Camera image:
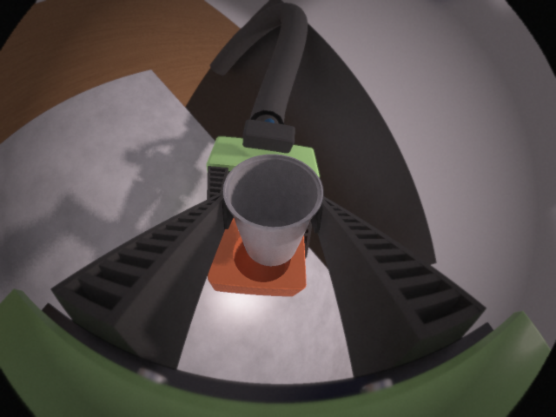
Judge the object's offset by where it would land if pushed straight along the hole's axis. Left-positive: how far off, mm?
-3.4 mm

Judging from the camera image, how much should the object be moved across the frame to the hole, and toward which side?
3.4 mm toward the left

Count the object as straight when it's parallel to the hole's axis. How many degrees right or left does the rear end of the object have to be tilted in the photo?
7° right.

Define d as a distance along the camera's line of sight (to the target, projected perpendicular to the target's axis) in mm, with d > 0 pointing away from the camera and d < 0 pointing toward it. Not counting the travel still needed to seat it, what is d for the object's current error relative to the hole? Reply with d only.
7.1
